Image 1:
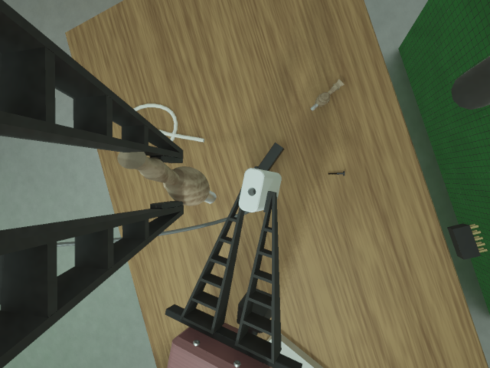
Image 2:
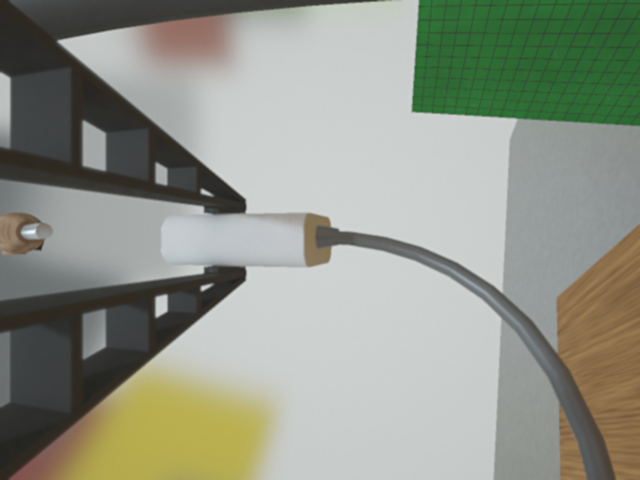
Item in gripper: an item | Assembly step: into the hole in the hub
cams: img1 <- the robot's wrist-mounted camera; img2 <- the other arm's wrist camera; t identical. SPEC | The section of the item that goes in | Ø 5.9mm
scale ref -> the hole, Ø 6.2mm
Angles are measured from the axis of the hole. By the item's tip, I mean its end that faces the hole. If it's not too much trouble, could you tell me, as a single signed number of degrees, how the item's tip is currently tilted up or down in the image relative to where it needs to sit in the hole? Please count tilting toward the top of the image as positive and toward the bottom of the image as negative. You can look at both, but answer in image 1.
-15°

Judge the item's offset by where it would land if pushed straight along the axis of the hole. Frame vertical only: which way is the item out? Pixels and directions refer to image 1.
Toward the bottom

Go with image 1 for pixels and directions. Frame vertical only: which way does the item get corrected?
Toward the top

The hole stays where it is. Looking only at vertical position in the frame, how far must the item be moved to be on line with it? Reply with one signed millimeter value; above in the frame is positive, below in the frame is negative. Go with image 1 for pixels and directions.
+2.6 mm

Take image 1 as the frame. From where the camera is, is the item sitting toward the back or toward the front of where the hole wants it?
front

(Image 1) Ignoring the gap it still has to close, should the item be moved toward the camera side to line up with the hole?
No

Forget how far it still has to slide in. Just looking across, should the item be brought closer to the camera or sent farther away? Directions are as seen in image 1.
farther away

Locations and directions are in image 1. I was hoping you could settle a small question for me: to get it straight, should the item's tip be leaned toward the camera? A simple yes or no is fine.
Yes

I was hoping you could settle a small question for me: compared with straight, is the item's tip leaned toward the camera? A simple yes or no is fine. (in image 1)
No

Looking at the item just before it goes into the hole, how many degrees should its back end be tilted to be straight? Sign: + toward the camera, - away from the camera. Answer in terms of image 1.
-2°
